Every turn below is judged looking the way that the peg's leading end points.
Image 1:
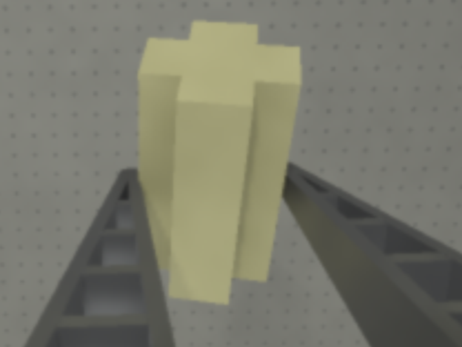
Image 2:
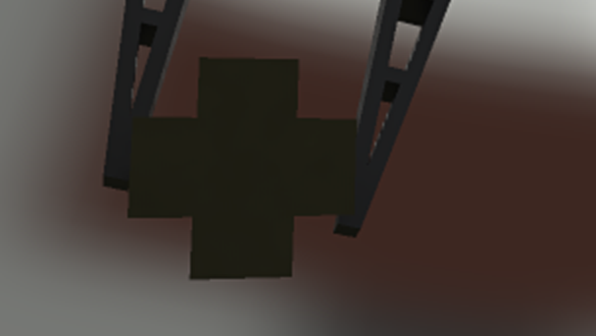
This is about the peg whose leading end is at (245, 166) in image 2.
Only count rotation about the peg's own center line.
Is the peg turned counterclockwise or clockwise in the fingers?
Clockwise
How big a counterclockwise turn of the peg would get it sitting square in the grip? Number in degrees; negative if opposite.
12
